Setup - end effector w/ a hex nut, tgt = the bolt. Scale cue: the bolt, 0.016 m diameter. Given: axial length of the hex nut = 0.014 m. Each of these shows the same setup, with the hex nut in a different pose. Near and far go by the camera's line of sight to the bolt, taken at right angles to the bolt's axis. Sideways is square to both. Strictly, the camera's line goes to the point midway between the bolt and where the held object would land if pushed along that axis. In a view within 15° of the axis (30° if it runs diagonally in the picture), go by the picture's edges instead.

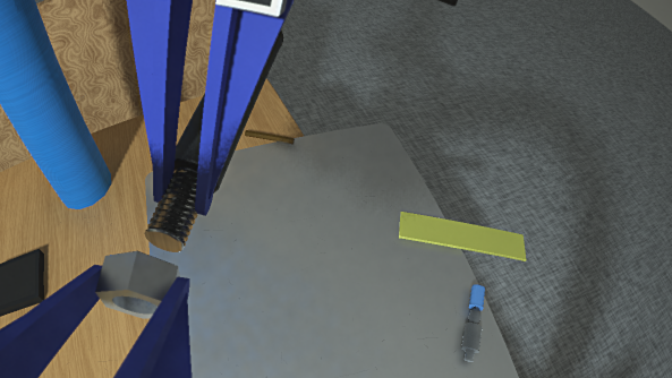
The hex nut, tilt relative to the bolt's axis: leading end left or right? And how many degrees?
9 degrees left

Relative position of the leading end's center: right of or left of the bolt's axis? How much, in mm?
2.5 mm left

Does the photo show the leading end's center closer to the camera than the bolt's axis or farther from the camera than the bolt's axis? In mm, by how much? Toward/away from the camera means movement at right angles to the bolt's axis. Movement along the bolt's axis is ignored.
1.7 mm closer
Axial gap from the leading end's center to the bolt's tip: 13.0 mm

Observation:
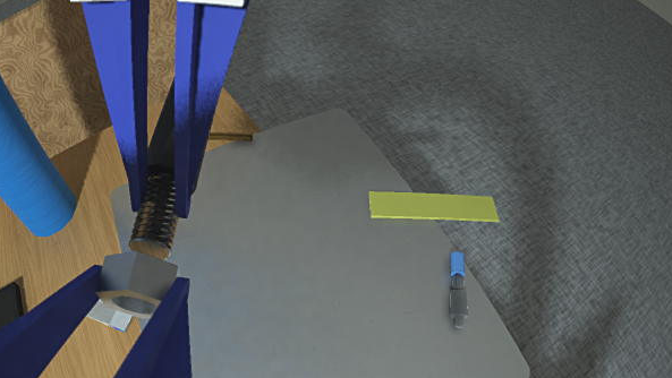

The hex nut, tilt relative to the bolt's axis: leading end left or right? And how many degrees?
0 degrees

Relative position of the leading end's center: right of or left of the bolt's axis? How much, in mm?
0.0 mm

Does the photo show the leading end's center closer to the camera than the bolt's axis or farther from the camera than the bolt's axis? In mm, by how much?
0.0 mm
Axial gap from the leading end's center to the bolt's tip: 7.3 mm
